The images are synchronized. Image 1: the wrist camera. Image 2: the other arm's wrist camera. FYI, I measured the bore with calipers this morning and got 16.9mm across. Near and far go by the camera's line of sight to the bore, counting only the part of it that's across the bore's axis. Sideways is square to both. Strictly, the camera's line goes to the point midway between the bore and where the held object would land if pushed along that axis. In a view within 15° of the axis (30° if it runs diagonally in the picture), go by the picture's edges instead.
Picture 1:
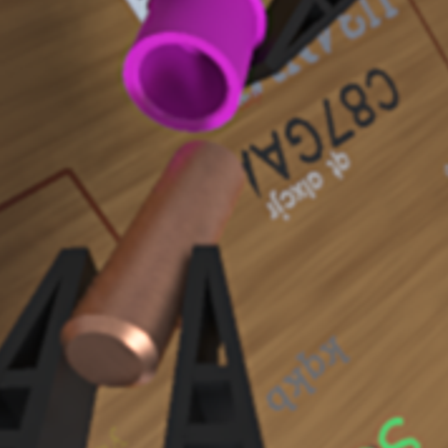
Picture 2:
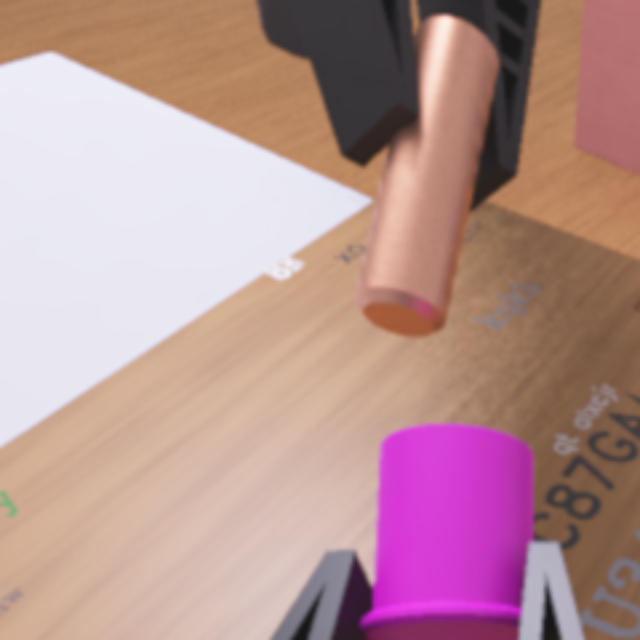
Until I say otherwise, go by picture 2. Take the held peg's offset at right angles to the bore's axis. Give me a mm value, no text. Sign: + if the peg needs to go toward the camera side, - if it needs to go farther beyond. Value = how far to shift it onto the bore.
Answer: -1.2
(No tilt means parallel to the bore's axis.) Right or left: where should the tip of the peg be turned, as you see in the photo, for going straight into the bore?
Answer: right
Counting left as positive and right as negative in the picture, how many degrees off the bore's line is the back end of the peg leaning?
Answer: -9°
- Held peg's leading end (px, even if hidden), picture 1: (210, 169)
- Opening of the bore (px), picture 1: (182, 84)
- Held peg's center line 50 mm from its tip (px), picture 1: (106, 359)
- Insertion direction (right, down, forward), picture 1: [0.02, -0.73, 0.69]
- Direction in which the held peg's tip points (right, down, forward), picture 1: [0.11, -0.62, 0.78]
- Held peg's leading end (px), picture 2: (398, 320)
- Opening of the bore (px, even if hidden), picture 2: (458, 453)
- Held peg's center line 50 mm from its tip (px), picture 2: (458, 45)
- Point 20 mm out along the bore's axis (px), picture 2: (460, 333)
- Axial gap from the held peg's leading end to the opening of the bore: 20.3 mm
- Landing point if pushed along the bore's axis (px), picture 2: (393, 446)
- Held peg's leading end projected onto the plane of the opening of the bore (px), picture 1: (227, 104)
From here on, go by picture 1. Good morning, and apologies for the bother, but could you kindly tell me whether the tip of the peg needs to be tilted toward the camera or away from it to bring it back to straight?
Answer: Toward
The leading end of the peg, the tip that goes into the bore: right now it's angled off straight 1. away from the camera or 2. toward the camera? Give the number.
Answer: 1
